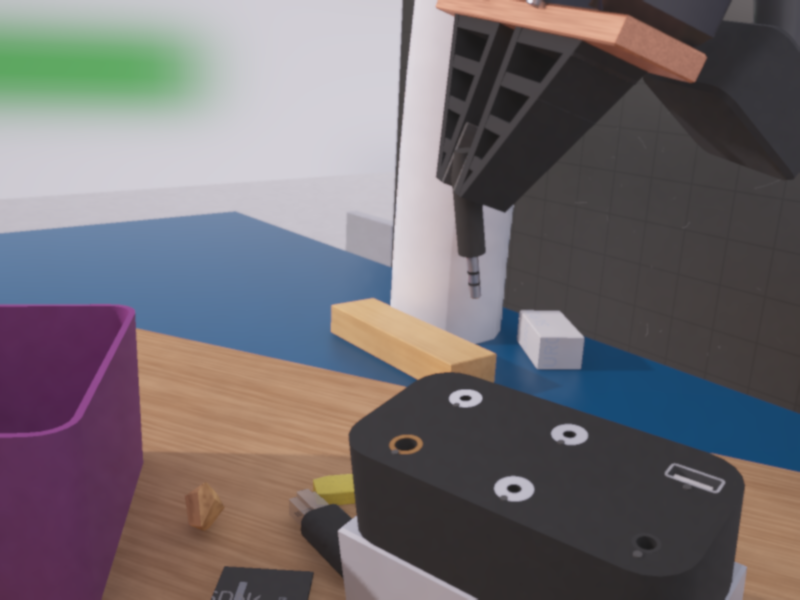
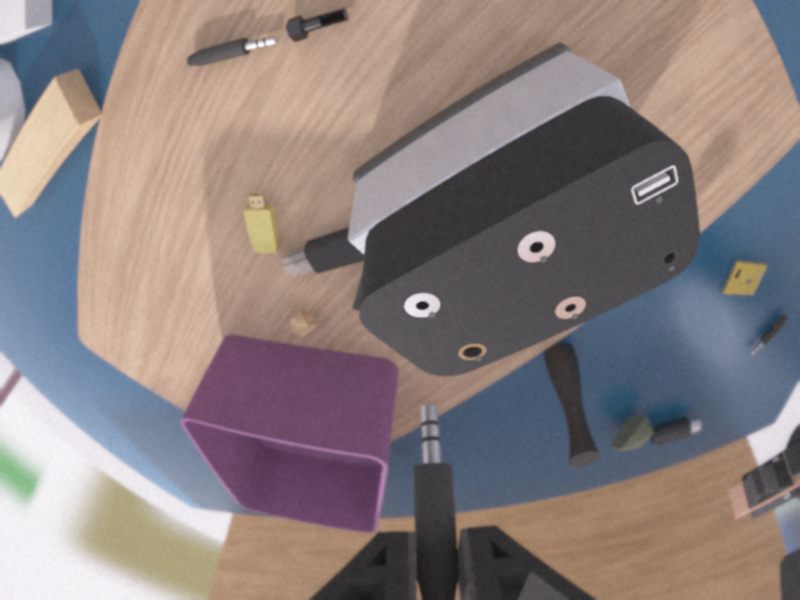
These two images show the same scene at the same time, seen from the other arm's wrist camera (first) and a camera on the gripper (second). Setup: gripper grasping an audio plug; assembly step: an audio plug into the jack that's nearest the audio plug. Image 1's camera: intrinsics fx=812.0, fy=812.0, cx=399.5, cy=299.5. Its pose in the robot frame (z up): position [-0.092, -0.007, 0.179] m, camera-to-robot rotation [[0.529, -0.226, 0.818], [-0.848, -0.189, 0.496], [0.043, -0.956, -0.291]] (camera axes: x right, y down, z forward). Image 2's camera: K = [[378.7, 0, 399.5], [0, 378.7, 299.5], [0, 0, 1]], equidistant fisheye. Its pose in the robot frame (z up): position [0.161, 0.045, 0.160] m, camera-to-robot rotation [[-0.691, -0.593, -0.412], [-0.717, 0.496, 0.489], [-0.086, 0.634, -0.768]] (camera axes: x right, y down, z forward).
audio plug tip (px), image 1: (475, 297)
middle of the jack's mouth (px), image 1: (465, 398)
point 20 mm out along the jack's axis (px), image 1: (463, 339)
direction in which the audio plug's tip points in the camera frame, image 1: [0.11, 0.90, 0.42]
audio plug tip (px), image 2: (428, 405)
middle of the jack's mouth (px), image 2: (422, 305)
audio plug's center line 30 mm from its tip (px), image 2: (436, 545)
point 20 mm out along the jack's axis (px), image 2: (426, 366)
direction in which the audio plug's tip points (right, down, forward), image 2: [-0.02, -0.77, 0.64]
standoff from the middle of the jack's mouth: 32.7 mm
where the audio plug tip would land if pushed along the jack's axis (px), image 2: (421, 295)
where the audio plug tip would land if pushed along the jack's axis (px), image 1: (477, 395)
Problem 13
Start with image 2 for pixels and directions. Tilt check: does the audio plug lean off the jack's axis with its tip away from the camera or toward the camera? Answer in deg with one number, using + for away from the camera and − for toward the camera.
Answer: -3
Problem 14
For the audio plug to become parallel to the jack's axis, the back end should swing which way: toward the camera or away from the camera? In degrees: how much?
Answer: toward, 3°
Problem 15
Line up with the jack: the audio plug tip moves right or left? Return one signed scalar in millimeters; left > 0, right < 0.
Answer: -0.1
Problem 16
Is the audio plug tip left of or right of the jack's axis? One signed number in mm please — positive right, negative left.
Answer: -0.1
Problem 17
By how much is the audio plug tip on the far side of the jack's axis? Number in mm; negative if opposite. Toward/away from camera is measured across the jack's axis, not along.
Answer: -4.1
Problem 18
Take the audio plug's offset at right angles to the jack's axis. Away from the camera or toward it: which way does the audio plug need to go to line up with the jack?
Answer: away
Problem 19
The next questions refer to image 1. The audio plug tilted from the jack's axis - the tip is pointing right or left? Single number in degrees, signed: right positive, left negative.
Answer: 3
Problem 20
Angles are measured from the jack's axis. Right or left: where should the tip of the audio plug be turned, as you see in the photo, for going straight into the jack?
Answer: left
